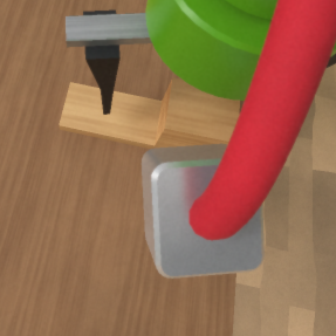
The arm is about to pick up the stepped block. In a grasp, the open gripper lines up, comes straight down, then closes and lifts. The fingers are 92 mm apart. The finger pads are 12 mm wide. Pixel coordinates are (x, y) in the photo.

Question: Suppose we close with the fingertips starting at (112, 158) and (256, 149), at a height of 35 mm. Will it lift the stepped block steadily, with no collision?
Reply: No.
